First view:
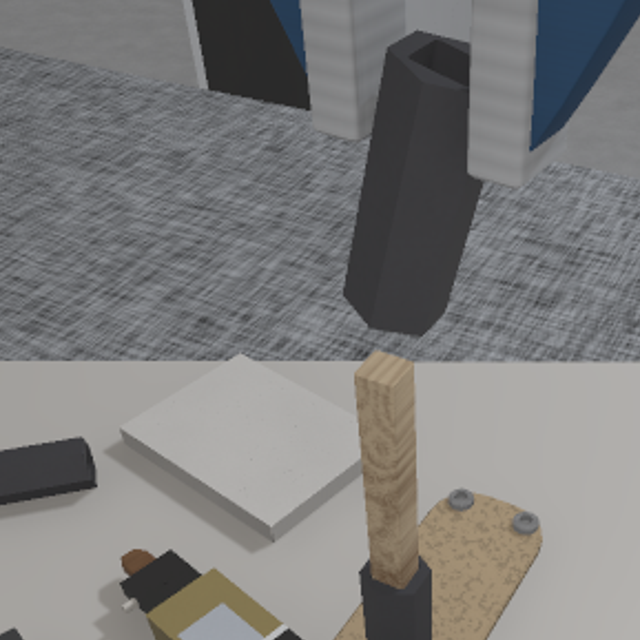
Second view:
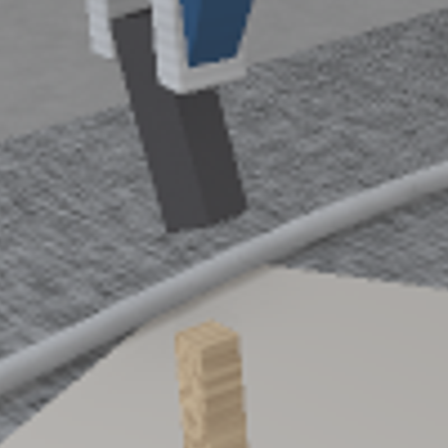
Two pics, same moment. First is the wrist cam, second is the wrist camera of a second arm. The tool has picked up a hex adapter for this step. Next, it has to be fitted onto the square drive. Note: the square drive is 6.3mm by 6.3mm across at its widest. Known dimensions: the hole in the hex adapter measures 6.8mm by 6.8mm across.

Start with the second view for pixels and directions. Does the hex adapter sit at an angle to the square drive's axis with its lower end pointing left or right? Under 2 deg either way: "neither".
right
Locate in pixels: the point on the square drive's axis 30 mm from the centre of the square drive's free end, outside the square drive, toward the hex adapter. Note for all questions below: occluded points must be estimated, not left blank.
(187, 115)
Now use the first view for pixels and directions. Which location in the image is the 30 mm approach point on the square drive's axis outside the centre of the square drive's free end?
(371, 143)
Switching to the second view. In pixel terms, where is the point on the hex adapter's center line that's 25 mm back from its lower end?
(156, 33)
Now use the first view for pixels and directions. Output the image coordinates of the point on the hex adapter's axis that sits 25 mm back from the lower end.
(444, 94)
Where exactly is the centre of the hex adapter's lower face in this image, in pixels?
(394, 305)
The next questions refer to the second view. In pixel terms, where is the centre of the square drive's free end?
(206, 334)
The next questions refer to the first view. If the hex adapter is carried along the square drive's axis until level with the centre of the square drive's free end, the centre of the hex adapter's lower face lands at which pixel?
(398, 396)
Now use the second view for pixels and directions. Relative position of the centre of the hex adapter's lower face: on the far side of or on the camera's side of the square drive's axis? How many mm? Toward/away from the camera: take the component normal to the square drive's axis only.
far side, 6.4 mm
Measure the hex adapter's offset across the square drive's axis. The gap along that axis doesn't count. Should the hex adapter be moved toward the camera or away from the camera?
toward the camera
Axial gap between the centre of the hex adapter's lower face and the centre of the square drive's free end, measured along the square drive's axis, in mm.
13.6 mm
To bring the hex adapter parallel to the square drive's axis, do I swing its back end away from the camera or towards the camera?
towards
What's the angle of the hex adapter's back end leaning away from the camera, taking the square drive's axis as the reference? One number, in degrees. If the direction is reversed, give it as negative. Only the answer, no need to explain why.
10
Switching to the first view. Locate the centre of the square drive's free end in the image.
(384, 368)
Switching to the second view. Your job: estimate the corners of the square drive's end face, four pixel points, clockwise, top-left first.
(172, 333), (212, 319), (240, 334), (200, 349)
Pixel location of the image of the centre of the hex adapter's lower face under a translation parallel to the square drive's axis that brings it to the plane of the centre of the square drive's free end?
(214, 312)
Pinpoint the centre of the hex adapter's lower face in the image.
(206, 218)
